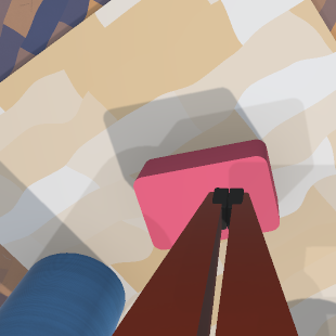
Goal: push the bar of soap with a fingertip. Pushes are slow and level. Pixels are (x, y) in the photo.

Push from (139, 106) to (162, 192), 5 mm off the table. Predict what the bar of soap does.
It slides, and turns counterclockwise by about 30° (seen from above).
